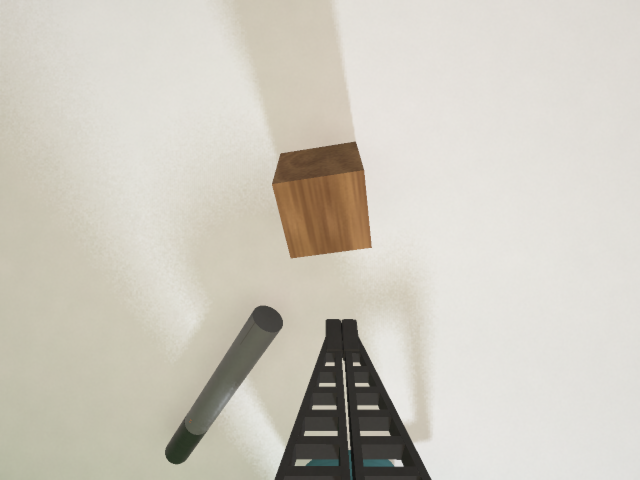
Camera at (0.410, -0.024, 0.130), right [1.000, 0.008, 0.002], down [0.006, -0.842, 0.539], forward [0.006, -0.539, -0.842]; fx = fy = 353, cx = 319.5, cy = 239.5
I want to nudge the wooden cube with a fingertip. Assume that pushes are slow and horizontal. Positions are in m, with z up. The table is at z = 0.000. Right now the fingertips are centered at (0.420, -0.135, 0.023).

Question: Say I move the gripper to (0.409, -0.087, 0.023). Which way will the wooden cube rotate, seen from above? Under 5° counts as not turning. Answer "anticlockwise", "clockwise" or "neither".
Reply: clockwise
